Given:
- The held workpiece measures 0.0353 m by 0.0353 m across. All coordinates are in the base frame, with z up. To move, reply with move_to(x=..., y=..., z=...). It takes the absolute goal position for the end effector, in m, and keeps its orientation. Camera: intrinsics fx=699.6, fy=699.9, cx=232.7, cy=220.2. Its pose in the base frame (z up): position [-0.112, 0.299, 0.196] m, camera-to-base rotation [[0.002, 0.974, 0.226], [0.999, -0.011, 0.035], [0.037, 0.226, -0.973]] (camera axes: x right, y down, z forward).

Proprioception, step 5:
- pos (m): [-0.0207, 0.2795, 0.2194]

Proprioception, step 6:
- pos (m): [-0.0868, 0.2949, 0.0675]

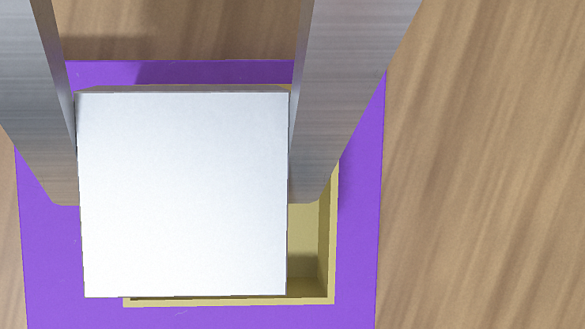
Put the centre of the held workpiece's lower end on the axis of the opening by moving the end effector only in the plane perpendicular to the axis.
move_to(x=-0.0804, y=0.3032, z=0.0675)
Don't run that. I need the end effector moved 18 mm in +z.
move_to(x=-0.0868, y=0.2949, z=0.0855)
